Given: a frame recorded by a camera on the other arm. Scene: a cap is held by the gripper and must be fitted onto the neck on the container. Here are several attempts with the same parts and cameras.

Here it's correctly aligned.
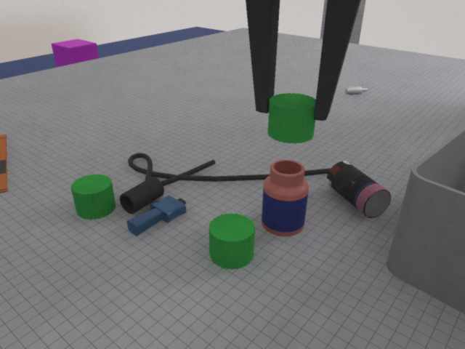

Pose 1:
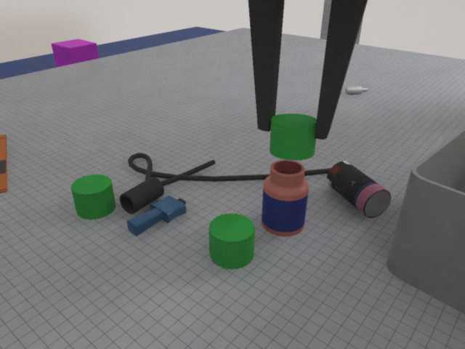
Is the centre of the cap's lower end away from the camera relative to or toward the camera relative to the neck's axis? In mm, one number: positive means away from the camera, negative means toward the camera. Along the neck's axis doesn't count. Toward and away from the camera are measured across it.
-0.7

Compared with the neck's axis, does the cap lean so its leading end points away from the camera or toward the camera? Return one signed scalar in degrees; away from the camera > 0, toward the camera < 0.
-6

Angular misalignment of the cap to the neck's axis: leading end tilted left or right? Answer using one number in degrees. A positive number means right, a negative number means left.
1

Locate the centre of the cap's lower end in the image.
(291, 152)

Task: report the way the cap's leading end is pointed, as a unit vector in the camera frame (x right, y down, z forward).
[0.00, 0.92, 0.40]

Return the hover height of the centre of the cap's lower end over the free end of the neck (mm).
12.5 mm

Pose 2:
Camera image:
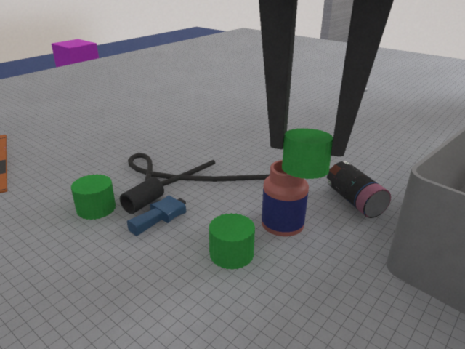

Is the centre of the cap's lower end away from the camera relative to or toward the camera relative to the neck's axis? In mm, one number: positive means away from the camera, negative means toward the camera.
-14.0

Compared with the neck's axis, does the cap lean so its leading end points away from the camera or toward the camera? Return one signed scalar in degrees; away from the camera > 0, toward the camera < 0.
-5

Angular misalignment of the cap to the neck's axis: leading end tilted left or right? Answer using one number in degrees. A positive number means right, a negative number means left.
0

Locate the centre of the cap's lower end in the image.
(305, 169)

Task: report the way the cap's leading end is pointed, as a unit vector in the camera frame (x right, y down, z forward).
[-0.02, 0.91, 0.42]

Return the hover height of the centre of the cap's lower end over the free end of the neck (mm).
7.5 mm

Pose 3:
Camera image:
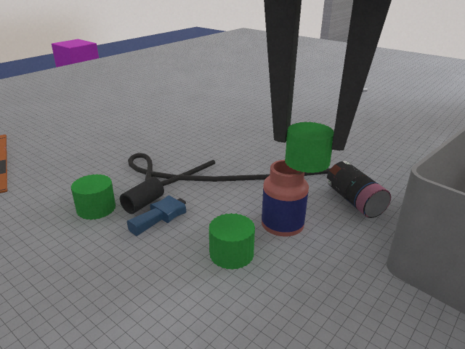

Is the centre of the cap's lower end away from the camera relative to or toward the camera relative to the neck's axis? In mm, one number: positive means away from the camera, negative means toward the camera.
-1.4

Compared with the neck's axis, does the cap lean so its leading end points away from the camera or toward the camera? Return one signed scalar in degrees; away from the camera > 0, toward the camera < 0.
0

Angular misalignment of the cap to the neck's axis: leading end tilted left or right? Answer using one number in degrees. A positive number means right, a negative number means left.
0

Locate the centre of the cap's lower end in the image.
(307, 161)

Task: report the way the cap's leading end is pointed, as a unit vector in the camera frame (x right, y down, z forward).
[0.00, 0.87, 0.49]

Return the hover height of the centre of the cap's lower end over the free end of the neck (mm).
6.6 mm

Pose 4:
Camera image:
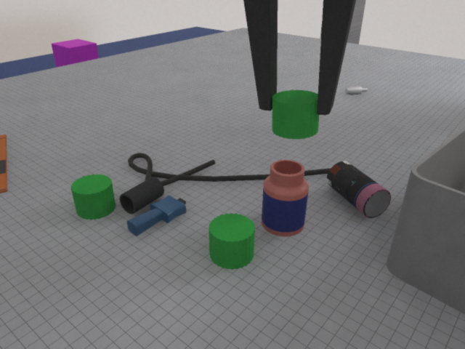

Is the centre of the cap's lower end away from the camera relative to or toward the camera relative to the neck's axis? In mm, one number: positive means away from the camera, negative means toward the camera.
2.8

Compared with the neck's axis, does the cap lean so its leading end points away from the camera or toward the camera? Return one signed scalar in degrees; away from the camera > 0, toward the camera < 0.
-1

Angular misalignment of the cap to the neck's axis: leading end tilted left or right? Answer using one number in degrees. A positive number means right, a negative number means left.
3

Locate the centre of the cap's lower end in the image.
(295, 130)

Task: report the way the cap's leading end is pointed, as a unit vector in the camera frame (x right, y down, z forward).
[0.05, 0.88, 0.47]

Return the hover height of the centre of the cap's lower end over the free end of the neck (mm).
27.6 mm

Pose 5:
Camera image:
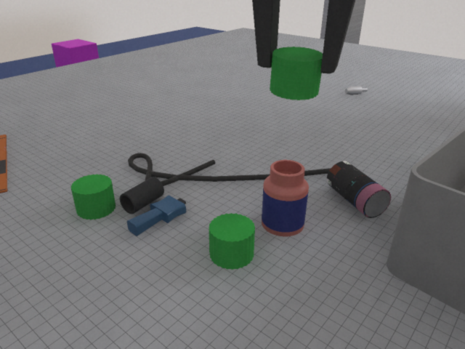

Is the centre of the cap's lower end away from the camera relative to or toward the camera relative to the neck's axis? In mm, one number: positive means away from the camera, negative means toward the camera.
-2.0

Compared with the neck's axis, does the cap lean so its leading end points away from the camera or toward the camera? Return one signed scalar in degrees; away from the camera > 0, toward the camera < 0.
3

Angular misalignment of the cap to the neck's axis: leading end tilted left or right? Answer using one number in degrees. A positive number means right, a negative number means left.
-2

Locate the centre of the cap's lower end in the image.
(293, 90)

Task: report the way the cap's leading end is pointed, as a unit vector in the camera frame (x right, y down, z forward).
[-0.02, 0.84, 0.55]

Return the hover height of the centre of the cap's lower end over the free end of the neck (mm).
56.6 mm

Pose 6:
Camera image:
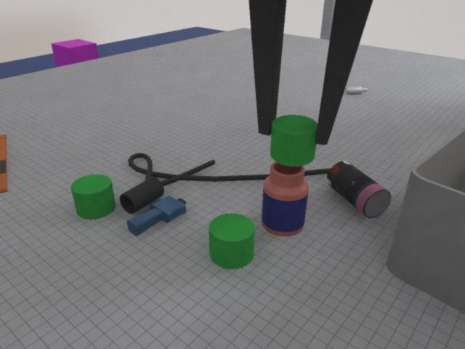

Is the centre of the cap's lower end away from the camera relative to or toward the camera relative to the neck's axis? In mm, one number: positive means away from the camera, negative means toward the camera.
0.6

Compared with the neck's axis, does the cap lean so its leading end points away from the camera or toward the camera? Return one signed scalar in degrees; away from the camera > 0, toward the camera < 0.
4

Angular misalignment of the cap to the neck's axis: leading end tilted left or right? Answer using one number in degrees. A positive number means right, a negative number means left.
0

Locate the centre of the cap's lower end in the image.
(292, 154)

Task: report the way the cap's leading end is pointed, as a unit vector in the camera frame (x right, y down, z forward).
[0.02, 0.83, 0.55]

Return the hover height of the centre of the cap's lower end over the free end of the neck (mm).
9.9 mm

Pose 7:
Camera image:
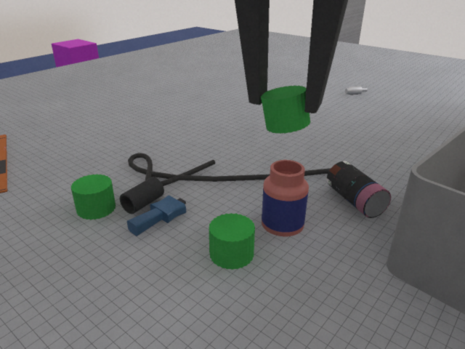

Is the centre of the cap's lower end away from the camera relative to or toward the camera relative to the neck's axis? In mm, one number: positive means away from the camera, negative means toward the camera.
10.5

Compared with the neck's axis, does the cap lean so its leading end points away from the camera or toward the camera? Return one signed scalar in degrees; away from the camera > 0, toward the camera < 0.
-2

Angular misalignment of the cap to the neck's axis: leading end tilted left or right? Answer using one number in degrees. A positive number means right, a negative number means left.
12

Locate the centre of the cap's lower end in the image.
(288, 124)

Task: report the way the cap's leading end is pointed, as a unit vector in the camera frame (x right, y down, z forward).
[0.20, 0.88, 0.42]

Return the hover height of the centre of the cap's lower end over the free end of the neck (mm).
27.9 mm
